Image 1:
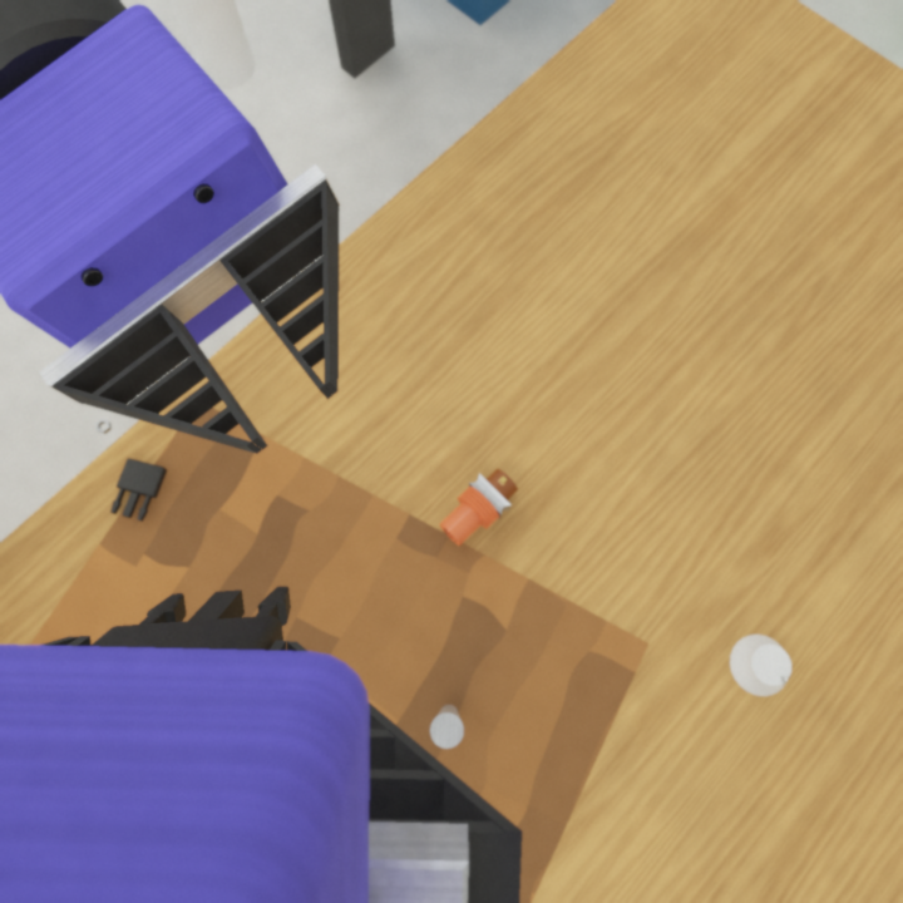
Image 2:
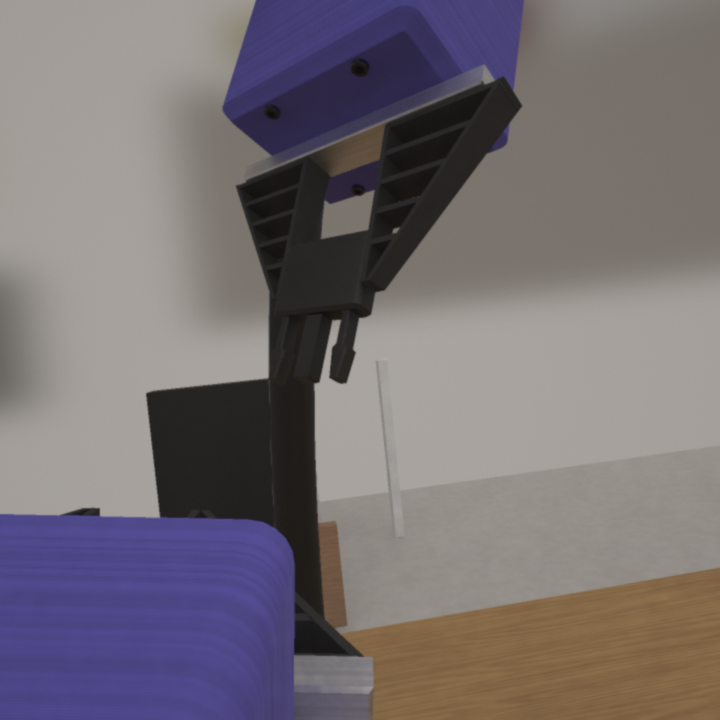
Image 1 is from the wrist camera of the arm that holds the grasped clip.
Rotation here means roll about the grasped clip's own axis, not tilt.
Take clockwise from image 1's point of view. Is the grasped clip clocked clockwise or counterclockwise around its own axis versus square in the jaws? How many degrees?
counterclockwise, 5°
